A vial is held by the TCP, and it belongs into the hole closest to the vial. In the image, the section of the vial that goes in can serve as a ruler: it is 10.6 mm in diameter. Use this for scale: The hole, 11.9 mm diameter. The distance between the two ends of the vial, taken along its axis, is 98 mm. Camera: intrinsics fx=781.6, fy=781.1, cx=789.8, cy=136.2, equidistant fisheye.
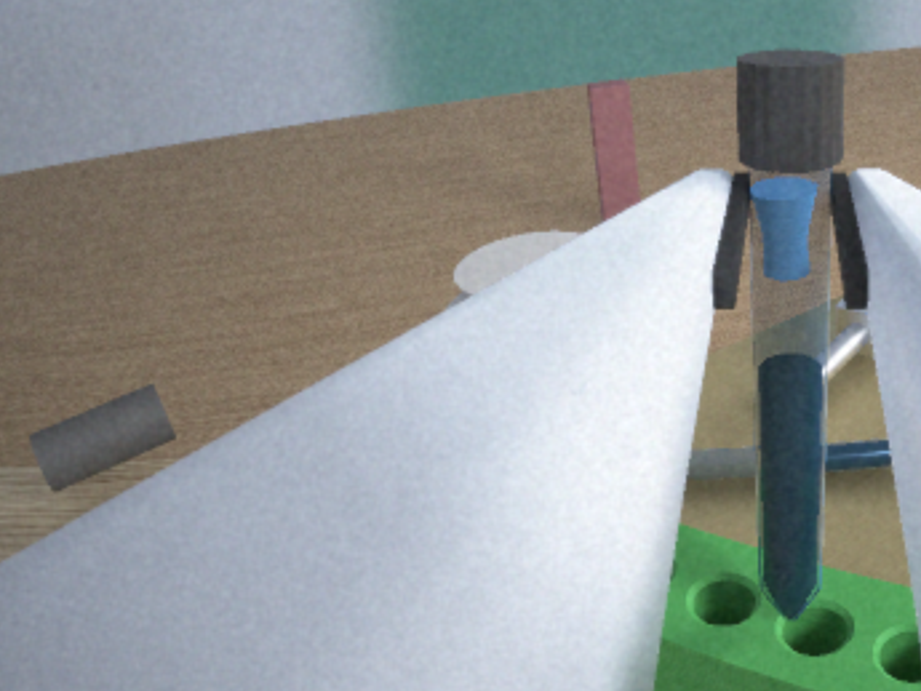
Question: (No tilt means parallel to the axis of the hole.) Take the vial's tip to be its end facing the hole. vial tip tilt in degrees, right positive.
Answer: -2.2

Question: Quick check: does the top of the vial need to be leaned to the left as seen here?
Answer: Yes.

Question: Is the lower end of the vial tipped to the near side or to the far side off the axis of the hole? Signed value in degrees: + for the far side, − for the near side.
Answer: -1.1
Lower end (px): (790, 616)
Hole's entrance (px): (814, 627)
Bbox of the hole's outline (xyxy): [781, 603, 848, 652]
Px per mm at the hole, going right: 5.6
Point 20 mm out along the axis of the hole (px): (812, 555)
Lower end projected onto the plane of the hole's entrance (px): (791, 628)
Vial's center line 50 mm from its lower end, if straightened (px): (776, 396)
